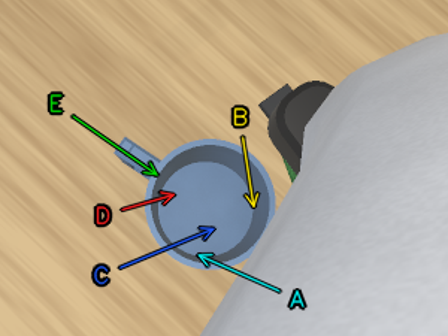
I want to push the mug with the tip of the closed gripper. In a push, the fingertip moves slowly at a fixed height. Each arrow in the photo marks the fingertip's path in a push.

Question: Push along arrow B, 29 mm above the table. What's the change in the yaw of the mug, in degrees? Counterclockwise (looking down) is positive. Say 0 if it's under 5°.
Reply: -43
